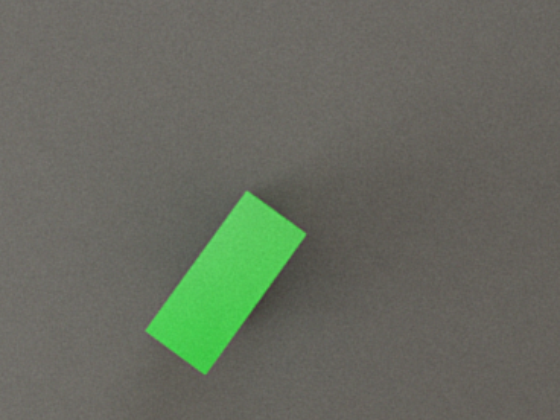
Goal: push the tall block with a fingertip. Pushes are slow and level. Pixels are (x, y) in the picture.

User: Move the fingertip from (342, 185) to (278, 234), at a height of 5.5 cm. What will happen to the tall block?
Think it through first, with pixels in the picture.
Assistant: In the picture, it goes mostly left.
The center of mass is at (230, 269). Projected to the push's height, it's at (229, 273).
The push's line passes through the center of mass.
Pushing left, through the center of mass, slides it with almost no turn.
Answer: It slides along with almost no turn.
